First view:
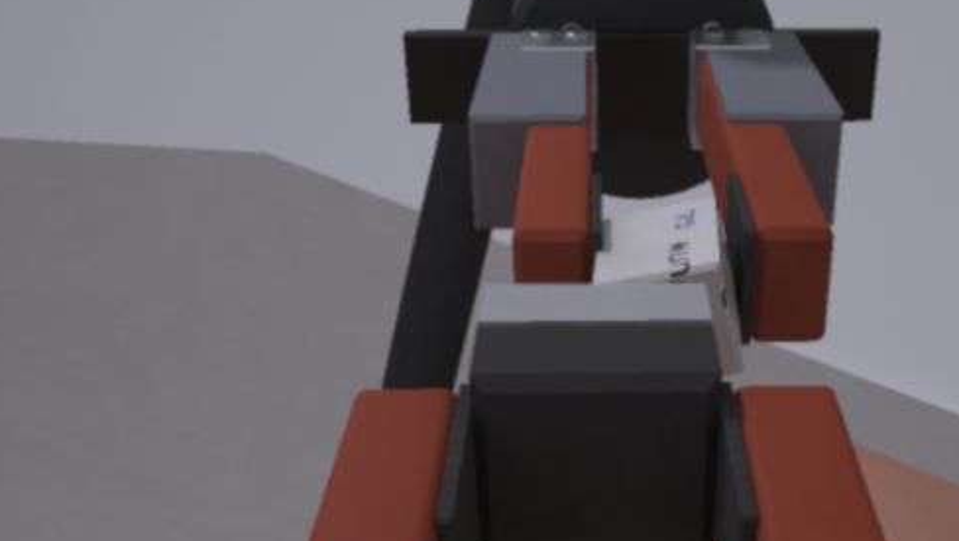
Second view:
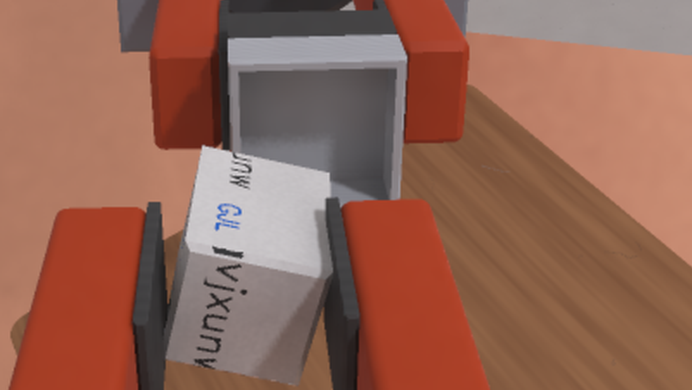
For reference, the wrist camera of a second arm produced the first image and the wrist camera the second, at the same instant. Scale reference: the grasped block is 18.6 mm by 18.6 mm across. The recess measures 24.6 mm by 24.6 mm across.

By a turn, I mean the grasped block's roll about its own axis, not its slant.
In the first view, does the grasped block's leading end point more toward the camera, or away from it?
toward
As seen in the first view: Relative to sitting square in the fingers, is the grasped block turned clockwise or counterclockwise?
counterclockwise
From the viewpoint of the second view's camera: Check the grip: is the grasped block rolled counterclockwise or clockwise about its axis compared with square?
clockwise
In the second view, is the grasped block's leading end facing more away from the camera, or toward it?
away
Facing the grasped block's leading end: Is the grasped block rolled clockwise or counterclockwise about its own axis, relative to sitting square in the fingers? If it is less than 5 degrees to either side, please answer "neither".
counterclockwise
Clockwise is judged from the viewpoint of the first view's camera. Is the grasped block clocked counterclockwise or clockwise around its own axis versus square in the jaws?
counterclockwise
